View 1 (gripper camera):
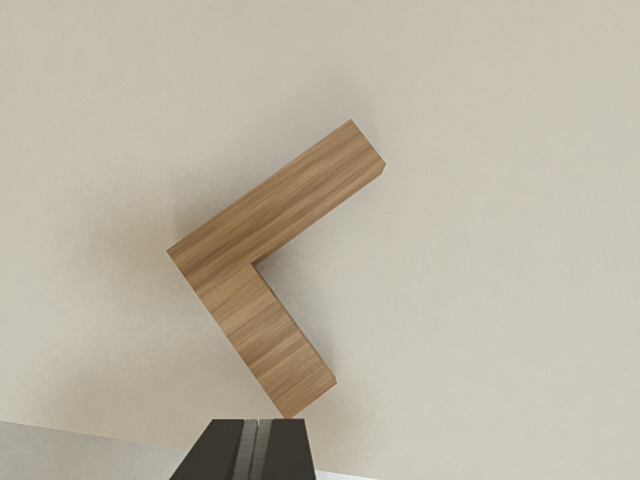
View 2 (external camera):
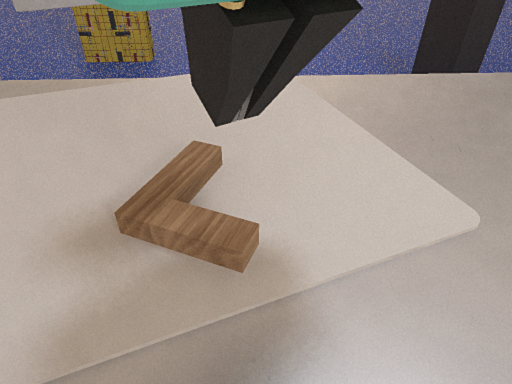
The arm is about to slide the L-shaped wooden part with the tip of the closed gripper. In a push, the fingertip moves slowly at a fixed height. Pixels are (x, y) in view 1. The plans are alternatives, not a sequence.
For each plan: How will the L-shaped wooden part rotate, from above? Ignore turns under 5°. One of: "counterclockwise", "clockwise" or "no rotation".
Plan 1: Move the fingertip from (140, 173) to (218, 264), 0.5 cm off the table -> counterclockwise
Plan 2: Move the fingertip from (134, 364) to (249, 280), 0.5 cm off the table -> no rotation
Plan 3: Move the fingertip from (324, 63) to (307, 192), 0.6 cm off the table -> clockwise
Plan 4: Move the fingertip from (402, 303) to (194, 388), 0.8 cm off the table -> clockwise
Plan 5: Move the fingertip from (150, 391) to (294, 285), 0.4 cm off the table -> counterclockwise
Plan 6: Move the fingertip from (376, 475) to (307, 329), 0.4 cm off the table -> no rotation
